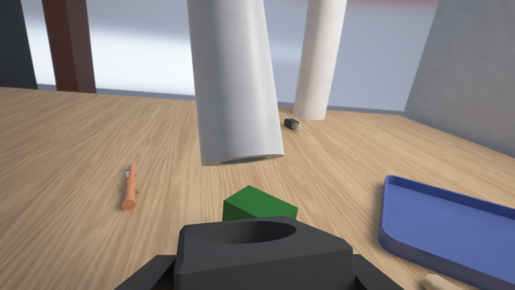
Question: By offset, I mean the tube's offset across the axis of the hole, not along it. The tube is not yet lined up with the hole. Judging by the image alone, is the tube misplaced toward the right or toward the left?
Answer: Toward the left

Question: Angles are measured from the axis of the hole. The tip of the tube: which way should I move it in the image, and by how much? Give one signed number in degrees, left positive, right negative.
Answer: 4.4°

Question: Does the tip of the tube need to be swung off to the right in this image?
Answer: No.

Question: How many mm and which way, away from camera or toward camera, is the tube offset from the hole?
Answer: 2.7 mm away from the camera.

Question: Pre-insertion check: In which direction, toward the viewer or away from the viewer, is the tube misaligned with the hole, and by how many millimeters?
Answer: Away from the viewer, 2.7 mm

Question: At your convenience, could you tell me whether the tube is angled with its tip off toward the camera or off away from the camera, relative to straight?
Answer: Toward
